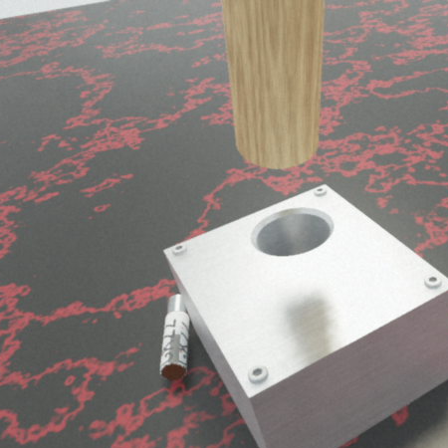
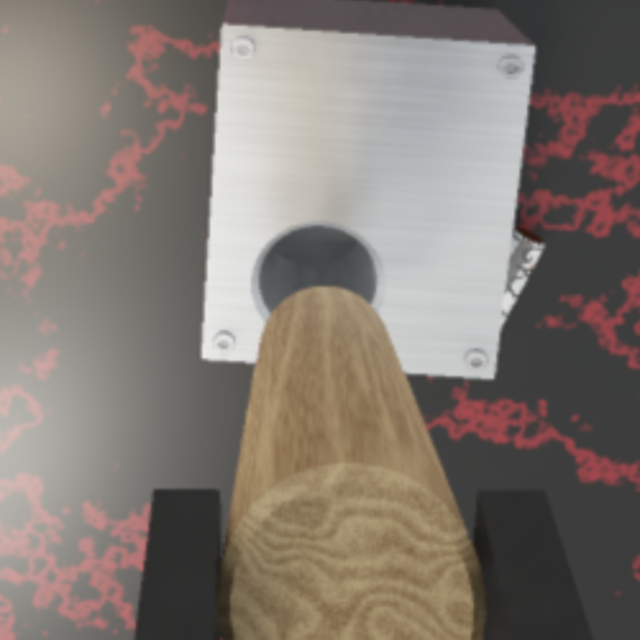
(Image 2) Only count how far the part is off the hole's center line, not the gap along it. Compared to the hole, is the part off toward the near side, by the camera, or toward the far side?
Toward the near side, 3 mm.

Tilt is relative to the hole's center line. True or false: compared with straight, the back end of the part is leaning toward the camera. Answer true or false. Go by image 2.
true

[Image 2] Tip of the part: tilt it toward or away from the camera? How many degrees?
Toward, 17°

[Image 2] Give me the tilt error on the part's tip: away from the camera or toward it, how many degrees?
Away from the camera, 17°
